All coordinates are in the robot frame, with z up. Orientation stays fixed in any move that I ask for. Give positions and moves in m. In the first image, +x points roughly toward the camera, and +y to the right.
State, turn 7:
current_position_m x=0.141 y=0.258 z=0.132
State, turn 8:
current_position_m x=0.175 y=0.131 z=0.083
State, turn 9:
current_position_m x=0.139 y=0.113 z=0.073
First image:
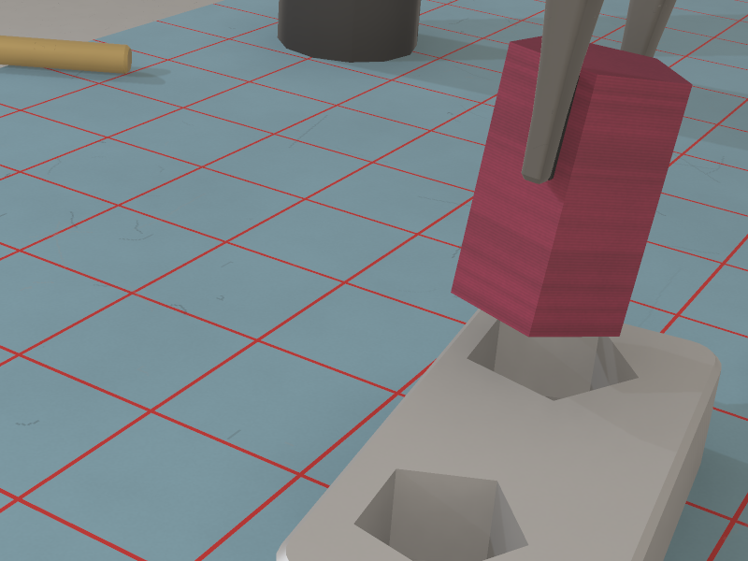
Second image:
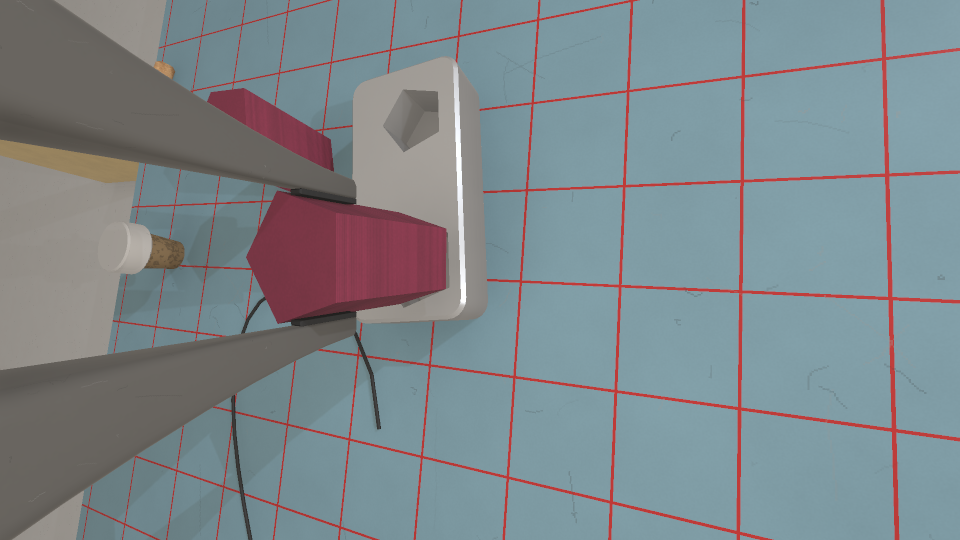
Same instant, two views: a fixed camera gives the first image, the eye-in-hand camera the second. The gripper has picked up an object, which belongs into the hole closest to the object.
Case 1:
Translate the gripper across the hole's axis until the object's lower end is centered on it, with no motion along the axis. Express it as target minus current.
x=0.002 y=0.005 z=0.000
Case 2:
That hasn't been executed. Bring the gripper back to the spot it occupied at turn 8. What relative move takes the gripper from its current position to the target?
x=0.036 y=0.018 z=0.010
